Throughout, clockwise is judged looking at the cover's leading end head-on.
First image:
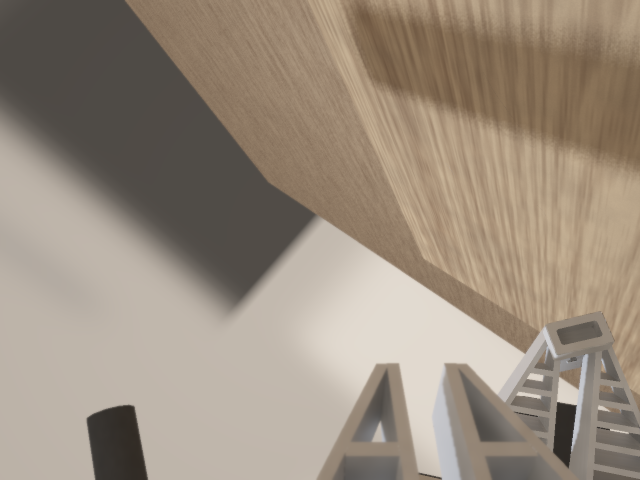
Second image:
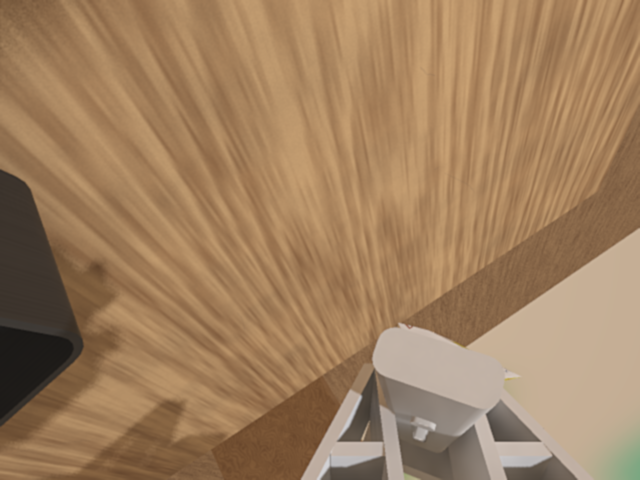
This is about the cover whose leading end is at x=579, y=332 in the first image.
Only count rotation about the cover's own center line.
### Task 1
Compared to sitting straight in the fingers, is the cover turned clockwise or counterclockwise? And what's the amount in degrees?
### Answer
counterclockwise, 22°
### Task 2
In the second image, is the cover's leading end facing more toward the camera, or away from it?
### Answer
away
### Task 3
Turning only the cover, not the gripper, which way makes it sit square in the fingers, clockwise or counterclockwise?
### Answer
clockwise
